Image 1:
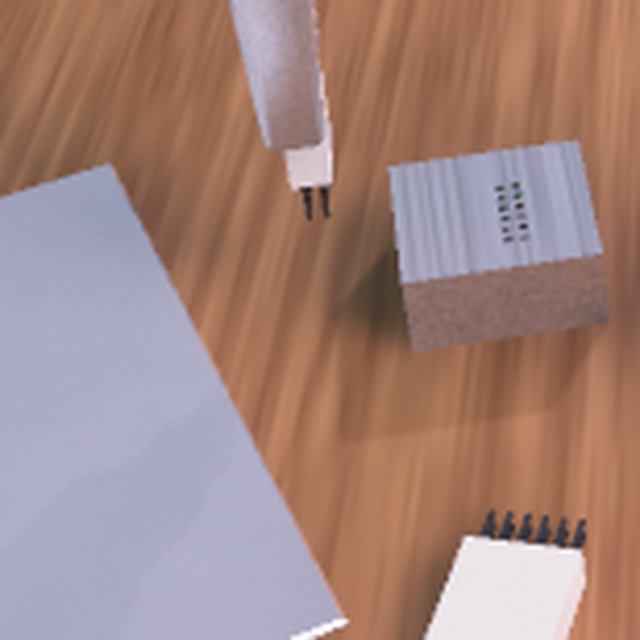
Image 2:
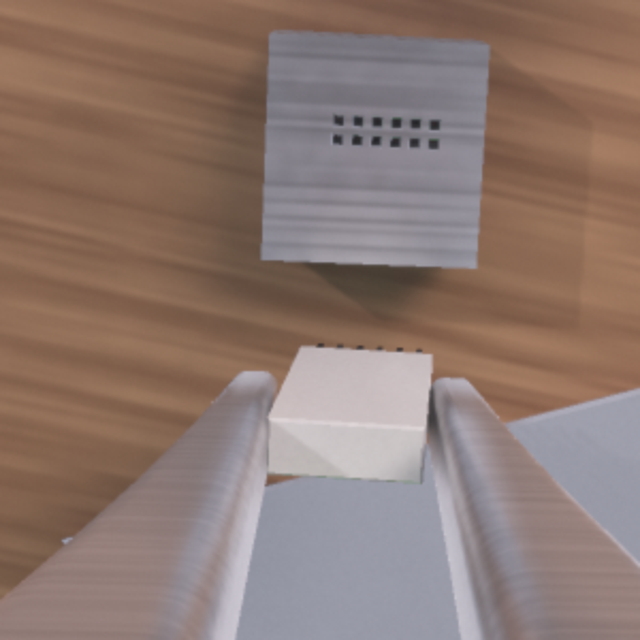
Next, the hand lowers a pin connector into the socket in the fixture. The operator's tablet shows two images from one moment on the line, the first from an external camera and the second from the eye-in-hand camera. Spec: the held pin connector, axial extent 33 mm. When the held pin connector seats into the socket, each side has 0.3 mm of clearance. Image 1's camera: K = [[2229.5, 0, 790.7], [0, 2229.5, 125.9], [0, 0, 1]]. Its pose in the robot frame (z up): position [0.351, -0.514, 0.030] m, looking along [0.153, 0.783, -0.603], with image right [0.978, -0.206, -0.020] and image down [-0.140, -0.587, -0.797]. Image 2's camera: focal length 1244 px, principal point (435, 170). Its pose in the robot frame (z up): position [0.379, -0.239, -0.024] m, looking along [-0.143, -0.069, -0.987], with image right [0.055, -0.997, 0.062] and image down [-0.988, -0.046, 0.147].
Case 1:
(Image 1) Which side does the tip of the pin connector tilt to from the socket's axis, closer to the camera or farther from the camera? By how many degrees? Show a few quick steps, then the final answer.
If it were straight, the pin connector would be seen about 52° from end-on
It's seen about 57° from end-on
Its tail end leans 57 - 52 = 5° farther from the camera, so its tip points closer to the camera
Answer: 5° closer
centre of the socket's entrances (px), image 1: (512, 211)
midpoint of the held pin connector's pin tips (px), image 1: (317, 194)
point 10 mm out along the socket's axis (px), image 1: (505, 160)
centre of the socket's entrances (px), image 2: (386, 132)
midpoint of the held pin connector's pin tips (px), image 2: (369, 358)
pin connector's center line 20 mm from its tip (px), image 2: (356, 409)
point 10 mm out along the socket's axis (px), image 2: (388, 141)
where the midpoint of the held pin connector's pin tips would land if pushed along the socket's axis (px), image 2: (369, 341)
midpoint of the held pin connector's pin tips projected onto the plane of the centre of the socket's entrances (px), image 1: (325, 235)
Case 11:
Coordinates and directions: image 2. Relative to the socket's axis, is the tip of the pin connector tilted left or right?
right
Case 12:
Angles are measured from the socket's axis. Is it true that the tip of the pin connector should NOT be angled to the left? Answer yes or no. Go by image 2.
no
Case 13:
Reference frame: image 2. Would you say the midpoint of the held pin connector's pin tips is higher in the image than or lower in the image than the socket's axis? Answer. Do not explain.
lower
